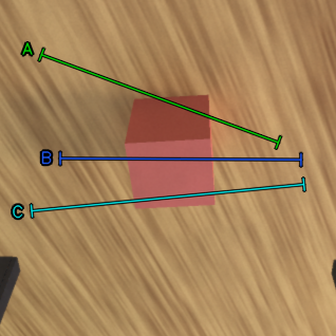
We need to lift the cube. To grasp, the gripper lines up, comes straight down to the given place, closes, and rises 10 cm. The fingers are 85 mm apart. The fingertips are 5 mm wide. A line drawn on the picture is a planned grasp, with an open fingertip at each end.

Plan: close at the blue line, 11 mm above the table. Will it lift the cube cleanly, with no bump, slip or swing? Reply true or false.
true
